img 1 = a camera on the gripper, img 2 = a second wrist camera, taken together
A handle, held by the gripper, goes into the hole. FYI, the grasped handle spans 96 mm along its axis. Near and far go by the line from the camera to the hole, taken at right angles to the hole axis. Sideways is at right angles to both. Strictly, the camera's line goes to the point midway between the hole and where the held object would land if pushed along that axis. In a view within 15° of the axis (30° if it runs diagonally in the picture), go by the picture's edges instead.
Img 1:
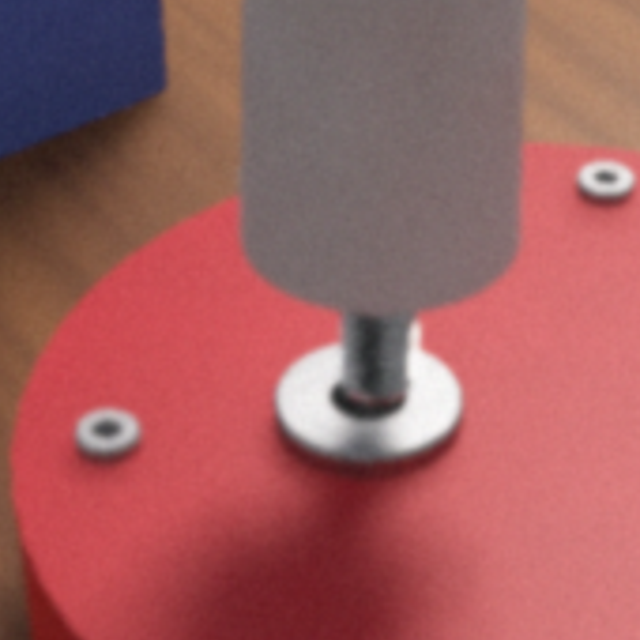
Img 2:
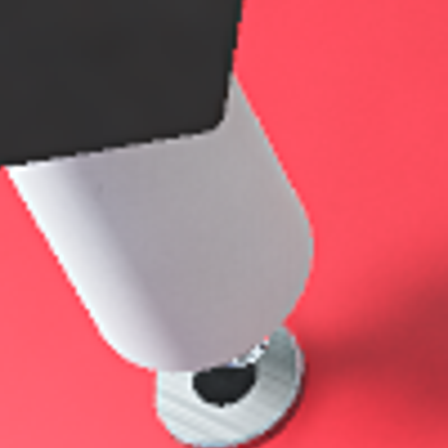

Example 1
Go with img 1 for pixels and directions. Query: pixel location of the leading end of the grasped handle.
(377, 380)
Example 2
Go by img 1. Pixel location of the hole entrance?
(368, 396)
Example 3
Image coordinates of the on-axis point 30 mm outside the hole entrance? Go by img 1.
(373, 57)
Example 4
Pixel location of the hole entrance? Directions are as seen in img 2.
(225, 375)
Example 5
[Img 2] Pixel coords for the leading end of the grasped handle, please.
(239, 341)
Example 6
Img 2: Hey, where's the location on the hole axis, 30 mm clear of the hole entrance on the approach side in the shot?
(128, 209)
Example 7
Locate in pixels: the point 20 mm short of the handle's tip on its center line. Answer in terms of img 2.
(178, 230)
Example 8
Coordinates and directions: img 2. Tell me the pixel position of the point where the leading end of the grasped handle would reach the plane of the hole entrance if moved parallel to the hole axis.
(249, 359)
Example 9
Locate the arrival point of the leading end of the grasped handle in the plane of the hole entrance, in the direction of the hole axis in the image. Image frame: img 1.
(376, 417)
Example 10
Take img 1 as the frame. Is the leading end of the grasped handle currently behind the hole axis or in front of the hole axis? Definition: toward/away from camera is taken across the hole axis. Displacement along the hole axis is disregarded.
In front
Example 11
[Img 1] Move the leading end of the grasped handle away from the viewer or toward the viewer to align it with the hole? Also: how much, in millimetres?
2.7 mm away
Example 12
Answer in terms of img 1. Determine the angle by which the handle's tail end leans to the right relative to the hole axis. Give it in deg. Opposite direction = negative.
0
